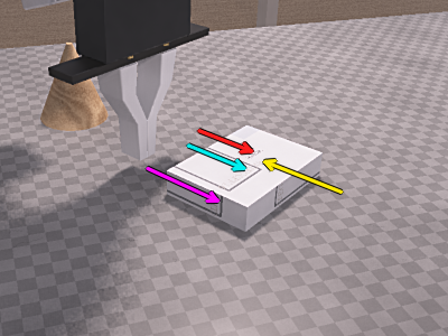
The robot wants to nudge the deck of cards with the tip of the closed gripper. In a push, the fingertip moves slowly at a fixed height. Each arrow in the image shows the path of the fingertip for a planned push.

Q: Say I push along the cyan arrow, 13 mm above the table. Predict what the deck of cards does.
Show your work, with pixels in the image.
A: The push goes from (188, 145) to (243, 168).
In the image, it goes mostly right.
The center of mass is at (246, 172).
The push's line passes through the center of mass.
Pushing right, through the center of mass, slides it with almost no turn.
Answer: It slides along with almost no turn.
